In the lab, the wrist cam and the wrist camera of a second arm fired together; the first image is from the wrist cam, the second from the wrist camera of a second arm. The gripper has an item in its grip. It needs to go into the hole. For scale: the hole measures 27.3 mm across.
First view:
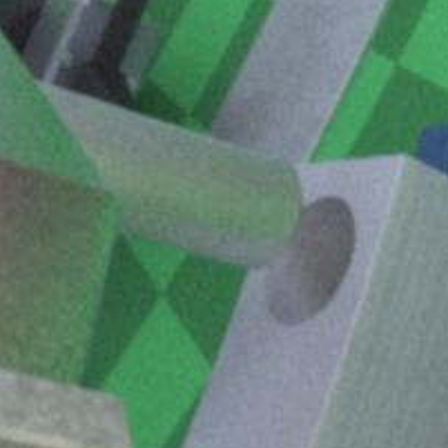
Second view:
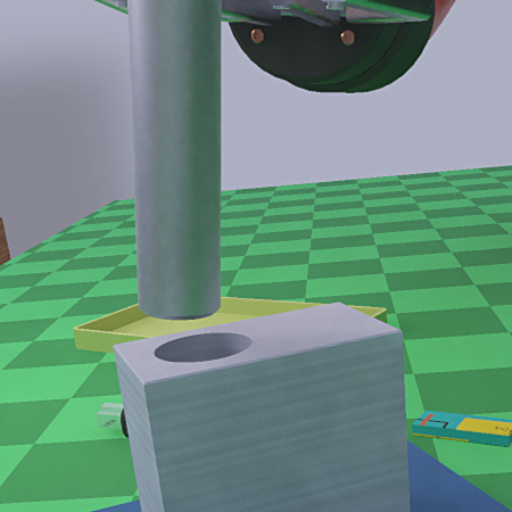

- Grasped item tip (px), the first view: (274, 217)
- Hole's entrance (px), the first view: (308, 260)
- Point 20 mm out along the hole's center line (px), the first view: (231, 226)
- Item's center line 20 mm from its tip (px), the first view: (187, 191)
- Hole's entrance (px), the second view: (203, 346)
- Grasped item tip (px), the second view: (179, 311)
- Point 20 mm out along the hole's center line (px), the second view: (193, 275)
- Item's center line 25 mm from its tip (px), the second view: (178, 216)
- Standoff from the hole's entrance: 11 mm
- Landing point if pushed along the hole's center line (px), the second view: (185, 350)
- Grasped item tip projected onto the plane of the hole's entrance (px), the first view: (315, 235)
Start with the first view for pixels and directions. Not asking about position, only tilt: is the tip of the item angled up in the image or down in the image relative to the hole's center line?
Up
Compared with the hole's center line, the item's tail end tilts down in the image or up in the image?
Down
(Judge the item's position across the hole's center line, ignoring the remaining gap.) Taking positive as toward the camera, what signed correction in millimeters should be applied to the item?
+1 mm
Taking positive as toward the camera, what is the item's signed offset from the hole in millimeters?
-1 mm
